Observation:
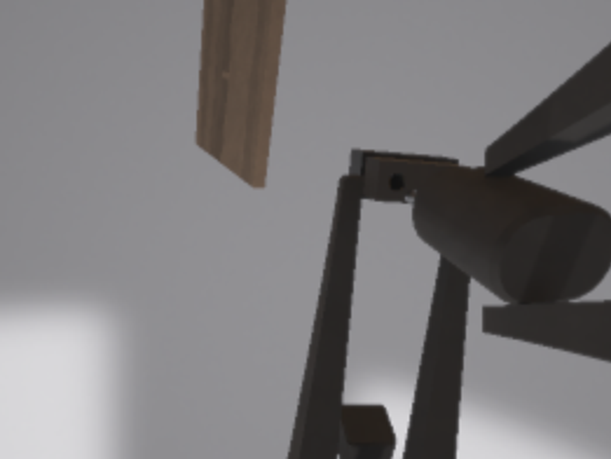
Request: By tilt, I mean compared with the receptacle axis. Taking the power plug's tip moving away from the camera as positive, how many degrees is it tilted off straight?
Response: -5°

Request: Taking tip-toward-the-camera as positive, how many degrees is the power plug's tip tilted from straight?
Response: 5 degrees

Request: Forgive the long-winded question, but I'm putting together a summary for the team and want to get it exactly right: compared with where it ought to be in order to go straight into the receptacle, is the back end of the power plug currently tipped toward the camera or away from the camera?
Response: Away

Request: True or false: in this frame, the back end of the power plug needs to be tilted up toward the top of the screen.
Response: True

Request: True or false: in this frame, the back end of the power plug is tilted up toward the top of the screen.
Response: False

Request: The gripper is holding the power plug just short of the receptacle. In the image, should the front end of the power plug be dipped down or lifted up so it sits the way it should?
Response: down

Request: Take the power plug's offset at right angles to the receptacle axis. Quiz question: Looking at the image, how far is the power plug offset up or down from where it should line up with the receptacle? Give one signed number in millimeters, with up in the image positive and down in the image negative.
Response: -1.6 mm

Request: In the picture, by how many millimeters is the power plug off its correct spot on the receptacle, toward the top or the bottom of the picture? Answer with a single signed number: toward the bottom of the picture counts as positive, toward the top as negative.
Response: +1.6 mm

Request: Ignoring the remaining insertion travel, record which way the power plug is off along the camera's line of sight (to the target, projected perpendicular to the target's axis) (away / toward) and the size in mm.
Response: Away, 3.9 mm

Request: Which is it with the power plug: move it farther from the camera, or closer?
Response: Move it closer to the camera, 3.9 mm.

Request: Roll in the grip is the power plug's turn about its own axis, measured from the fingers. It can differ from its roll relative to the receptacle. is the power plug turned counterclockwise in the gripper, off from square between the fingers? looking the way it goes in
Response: yes

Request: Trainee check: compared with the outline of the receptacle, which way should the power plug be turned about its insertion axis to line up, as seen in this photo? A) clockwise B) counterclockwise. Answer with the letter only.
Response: A
